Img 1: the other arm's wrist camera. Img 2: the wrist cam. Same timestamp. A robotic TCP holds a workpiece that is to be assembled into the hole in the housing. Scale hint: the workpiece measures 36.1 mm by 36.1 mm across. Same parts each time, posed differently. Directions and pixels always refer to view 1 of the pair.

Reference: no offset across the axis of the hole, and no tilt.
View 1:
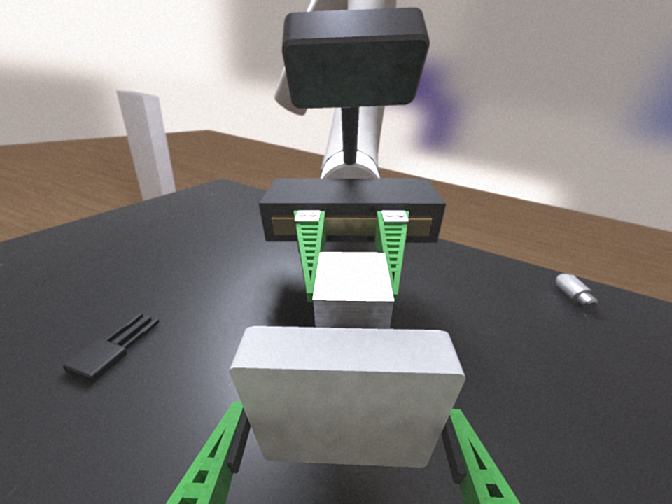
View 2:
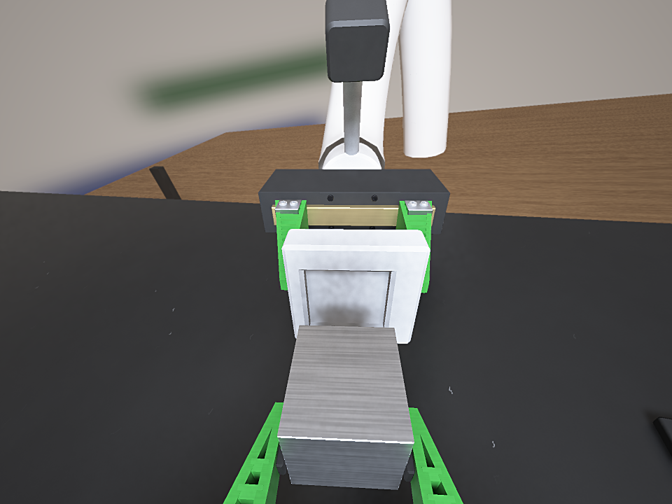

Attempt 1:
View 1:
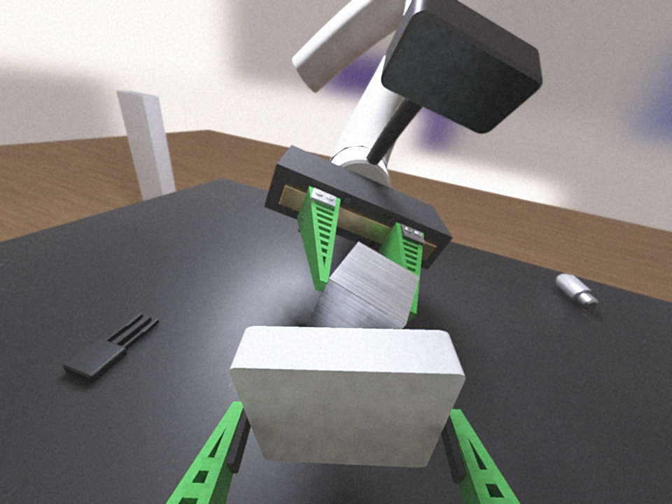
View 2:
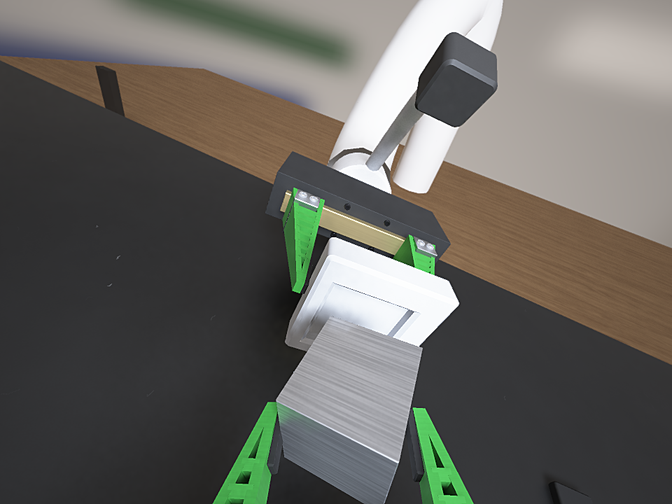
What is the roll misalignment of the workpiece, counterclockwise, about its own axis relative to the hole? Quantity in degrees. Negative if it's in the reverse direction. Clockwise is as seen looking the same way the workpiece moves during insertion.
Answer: 22

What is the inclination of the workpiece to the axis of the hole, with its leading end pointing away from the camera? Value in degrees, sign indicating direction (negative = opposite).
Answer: -6

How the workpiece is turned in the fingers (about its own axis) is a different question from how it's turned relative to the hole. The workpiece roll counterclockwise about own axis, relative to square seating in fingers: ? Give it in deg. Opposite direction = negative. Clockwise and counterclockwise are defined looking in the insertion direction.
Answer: -3

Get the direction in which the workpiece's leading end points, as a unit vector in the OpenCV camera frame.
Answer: [-0.40, 0.44, -0.81]

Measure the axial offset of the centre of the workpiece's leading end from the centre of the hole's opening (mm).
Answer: 22

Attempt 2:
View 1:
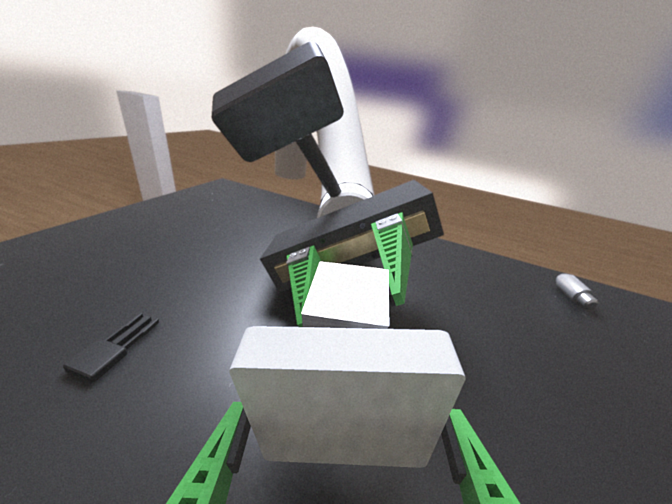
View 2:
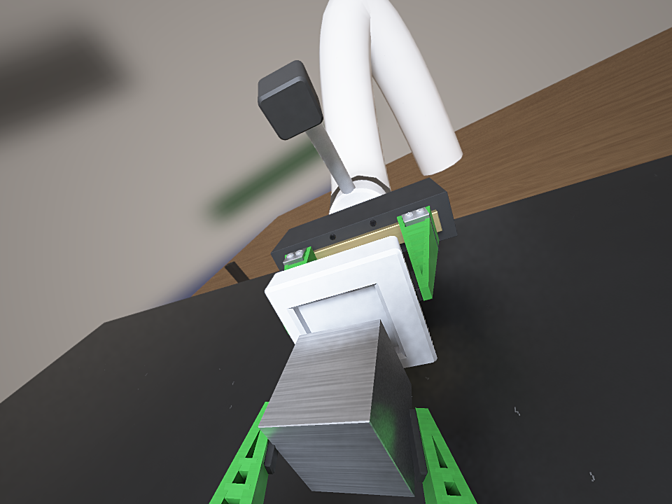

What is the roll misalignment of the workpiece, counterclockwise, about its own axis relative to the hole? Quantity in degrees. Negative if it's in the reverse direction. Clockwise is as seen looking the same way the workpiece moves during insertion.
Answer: 2

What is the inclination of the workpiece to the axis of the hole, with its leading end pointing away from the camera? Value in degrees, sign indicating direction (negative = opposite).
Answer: -1

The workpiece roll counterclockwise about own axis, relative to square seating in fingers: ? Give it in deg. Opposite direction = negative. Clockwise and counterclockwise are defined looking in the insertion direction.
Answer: 25

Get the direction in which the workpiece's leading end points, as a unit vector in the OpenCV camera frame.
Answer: [-0.16, 0.54, -0.82]

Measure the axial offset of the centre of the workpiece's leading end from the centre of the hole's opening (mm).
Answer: 17
